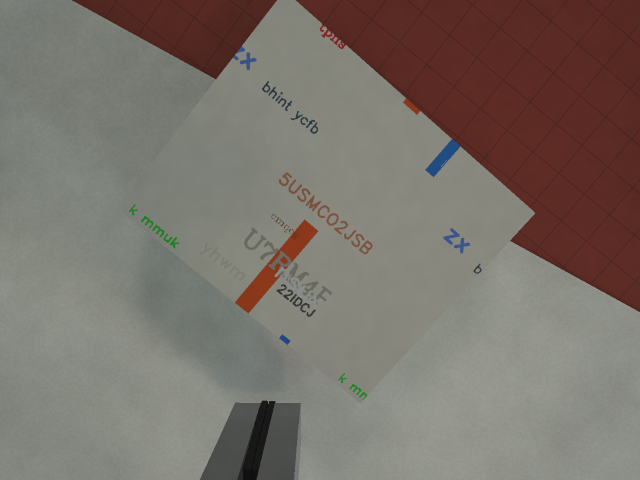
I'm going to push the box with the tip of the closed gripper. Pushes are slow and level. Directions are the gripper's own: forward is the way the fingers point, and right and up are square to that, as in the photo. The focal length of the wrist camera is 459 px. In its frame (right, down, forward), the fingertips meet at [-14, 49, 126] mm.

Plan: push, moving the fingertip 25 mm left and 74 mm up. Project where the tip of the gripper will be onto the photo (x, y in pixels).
[164, 144]

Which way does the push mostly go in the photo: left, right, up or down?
up

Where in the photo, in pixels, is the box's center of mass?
[325, 206]

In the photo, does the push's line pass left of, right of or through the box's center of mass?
Left of it

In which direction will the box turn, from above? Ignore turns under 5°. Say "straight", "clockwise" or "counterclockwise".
clockwise
